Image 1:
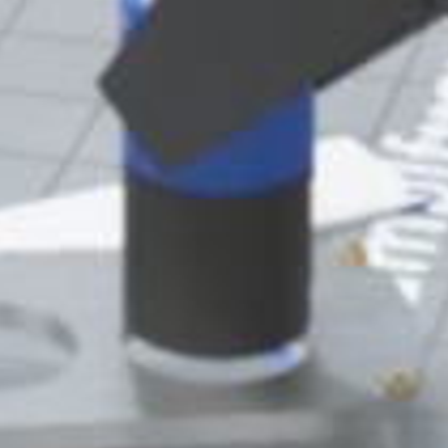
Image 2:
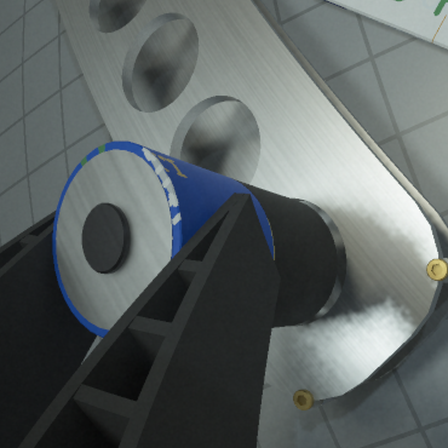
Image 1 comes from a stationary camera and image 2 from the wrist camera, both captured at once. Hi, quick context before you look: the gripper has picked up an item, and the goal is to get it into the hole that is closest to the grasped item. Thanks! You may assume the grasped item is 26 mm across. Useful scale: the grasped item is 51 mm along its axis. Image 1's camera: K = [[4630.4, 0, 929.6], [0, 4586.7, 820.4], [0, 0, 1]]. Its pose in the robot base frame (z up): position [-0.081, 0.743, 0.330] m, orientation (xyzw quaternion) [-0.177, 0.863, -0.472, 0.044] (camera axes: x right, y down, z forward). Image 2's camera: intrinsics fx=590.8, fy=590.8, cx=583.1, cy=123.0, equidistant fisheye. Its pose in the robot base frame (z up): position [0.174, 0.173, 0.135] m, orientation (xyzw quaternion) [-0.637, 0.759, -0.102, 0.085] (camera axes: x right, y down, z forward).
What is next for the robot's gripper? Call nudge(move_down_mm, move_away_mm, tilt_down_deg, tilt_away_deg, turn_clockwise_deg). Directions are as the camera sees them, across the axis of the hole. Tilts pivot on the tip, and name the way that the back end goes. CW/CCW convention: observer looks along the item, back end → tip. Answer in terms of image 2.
nudge(-0.2, -0.2, 0, 0, 0)
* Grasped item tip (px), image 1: (217, 318)
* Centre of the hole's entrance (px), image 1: (216, 336)
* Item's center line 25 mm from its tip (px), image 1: (218, 155)
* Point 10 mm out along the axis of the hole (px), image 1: (217, 272)
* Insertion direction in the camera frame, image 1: [-0.09, 0.83, 0.55]
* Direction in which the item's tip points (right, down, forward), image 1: [-0.09, 0.83, 0.55]
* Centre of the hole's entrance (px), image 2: (289, 261)
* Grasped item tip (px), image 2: (281, 261)
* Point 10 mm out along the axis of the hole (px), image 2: (265, 259)
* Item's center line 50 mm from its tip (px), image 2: (108, 238)
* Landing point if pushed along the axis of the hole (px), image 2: (288, 262)
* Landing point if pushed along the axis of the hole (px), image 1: (216, 337)
